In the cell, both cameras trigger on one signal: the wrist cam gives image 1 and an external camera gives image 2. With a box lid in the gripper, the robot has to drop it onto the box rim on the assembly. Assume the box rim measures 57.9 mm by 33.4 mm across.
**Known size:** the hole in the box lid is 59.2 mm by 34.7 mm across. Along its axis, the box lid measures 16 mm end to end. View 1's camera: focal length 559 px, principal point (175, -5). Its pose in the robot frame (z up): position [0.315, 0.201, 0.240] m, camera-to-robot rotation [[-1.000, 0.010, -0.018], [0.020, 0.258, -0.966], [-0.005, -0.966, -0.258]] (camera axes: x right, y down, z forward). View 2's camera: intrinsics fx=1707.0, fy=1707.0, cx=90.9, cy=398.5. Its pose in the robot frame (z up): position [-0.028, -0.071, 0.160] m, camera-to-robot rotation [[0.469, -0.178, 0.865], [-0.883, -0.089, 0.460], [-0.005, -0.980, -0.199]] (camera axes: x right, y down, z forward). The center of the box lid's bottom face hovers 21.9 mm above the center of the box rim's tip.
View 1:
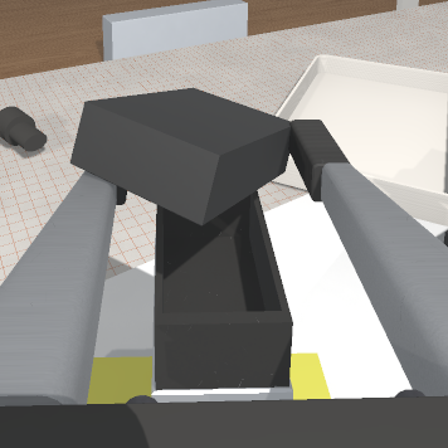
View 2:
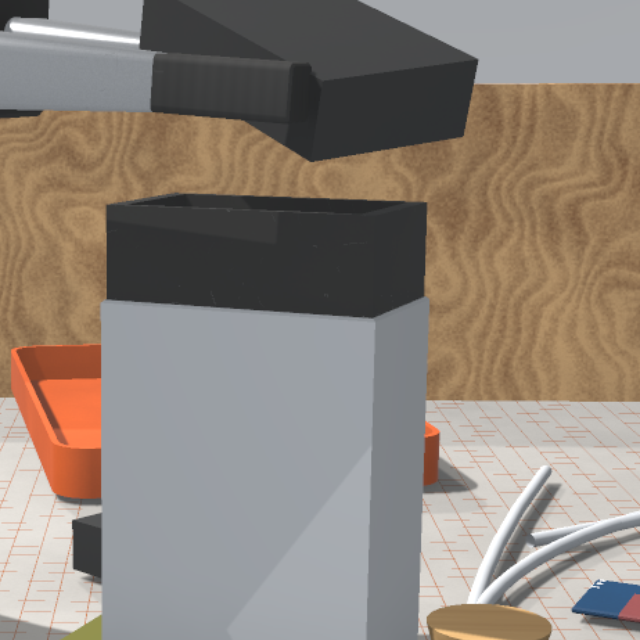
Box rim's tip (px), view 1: (213, 241)
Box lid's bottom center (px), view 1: (189, 169)
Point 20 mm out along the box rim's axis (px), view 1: (214, 180)
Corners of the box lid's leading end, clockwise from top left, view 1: (69, 163), (182, 132), (284, 173), (201, 227)
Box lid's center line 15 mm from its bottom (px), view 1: (202, 118)
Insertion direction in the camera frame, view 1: [0.00, 0.97, 0.26]
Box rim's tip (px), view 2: (267, 203)
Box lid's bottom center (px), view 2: (294, 95)
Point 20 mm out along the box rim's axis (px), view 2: (268, 105)
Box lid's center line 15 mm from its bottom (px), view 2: (304, 25)
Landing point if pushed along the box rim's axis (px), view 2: (292, 201)
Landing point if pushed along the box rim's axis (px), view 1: (189, 234)
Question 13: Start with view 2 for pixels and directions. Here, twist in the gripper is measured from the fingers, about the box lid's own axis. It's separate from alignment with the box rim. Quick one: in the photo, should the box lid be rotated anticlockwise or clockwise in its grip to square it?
It should be rotated anticlockwise in its grip.
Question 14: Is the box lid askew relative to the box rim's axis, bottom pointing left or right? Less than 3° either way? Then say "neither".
Left
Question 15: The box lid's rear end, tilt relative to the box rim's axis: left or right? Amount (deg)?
Right, 7°
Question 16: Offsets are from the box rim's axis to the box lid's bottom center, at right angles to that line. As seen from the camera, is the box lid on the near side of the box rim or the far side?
far
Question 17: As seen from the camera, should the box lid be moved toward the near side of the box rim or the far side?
near
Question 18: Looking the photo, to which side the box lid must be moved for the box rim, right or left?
Left
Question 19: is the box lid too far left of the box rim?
no
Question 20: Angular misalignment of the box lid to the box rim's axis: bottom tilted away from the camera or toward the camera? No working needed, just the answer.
Away
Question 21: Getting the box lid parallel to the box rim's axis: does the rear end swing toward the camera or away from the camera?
Away
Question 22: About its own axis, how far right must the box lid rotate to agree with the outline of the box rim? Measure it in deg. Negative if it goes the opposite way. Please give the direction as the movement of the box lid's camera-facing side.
31
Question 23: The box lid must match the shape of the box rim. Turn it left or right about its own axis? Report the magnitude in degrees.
Right, 31°
